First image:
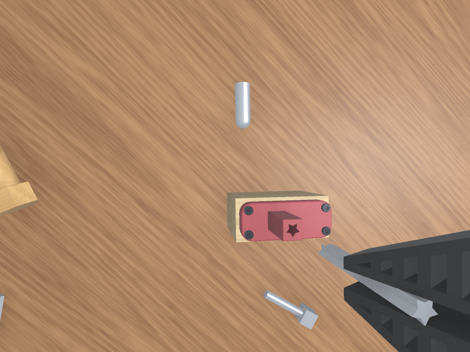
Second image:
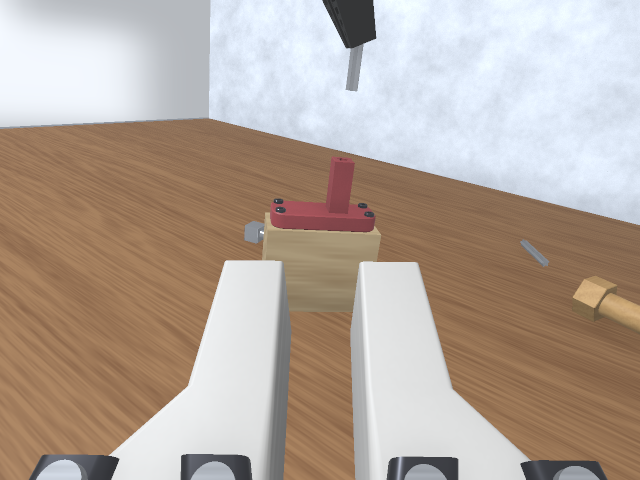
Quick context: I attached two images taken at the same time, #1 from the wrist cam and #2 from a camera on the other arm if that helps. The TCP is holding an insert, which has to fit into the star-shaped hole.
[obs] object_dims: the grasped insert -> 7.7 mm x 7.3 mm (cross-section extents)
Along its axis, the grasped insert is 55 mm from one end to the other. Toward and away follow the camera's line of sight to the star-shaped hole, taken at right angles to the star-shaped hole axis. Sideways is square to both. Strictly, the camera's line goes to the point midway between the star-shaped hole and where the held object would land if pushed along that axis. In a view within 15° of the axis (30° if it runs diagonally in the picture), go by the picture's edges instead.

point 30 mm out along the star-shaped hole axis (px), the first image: [313, 242]
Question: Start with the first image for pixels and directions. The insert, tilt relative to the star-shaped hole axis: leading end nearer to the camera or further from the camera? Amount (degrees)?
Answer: 0 degrees
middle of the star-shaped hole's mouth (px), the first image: [292, 230]
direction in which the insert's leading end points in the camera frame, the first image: [-0.14, -0.02, 0.99]
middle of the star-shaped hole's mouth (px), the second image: [343, 159]
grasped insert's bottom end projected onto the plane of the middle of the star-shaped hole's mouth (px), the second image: [343, 159]
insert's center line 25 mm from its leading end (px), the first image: [357, 269]
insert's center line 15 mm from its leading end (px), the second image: [355, 65]
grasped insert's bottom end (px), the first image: [325, 250]
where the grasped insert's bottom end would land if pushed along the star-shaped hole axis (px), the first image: [292, 230]
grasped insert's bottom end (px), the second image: [351, 90]
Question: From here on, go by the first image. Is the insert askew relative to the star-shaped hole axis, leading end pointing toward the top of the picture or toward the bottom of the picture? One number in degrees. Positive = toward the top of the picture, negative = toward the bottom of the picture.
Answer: 0
